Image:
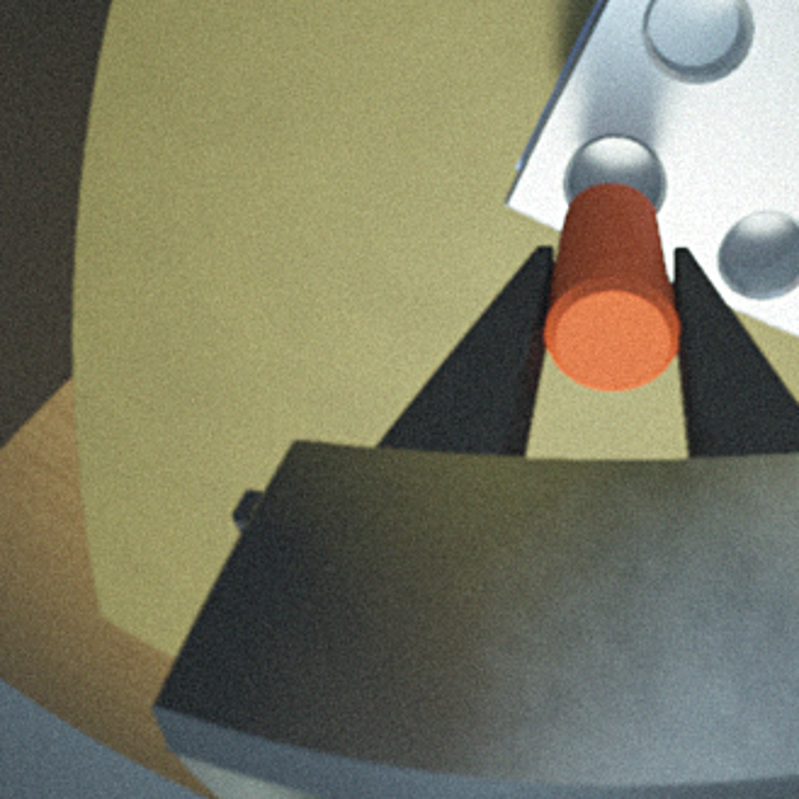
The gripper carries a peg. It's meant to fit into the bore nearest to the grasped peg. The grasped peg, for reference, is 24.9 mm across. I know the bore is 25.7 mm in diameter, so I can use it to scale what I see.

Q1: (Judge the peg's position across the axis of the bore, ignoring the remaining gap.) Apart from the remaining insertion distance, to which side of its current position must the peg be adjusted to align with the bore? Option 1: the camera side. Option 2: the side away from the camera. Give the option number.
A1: 1
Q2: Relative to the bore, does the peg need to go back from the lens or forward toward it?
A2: Forward toward the lens, 5.5 mm.
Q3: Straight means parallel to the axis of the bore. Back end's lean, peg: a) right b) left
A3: a
